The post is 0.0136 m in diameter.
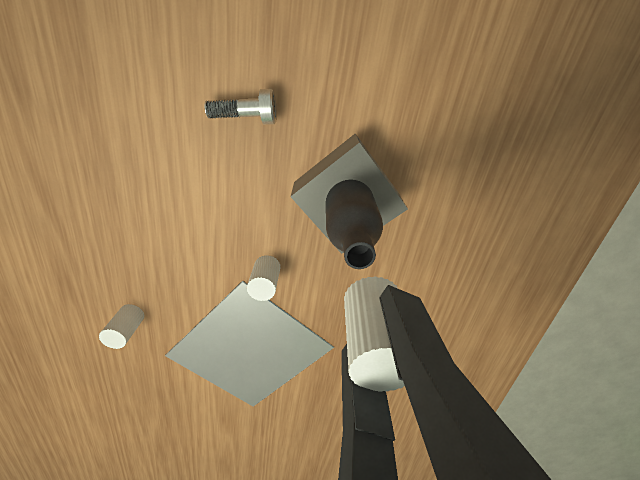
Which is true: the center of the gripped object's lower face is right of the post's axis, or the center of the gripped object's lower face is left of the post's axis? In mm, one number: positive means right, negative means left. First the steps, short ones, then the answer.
Leading end at (372, 298), post at (360, 256)
Gap along the axis ≈ 28.5 mm
Pushed straight on, it lands at (363, 256)
Its miss has a component of 3.2 px right
Scale that way ≈ 2.33 px/mm
Offset = 3.2 / 2.33 = 1.4 mm
Answer: 1.4
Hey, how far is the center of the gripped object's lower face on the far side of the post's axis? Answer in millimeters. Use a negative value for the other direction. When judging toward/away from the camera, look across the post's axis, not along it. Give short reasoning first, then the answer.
Leading end at (372, 298), post at (360, 256)
Gap along the axis ≈ 28.5 mm
Pushed straight on, it lands at (363, 256)
Its miss has a component of 0.8 px farther from the camera
Scale that way ≈ 1.98 px/mm
Offset = 0.8 / 1.98 = 0.4 mm
Answer: 0.4
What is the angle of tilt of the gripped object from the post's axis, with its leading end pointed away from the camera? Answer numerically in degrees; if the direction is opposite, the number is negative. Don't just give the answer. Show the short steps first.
If it were straight, the gripped object would be seen about 39° from end-on
It's seen about 44° from end-on
Its back end leans 44 - 39 = 5° farther from the camera, so its leading end points closer to the camera
Answer: -5
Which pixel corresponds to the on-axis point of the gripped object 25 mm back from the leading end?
(381, 358)
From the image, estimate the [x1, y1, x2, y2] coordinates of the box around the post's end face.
[344, 242, 375, 269]
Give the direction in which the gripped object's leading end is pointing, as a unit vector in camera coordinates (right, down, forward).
[0.02, -0.55, 0.84]
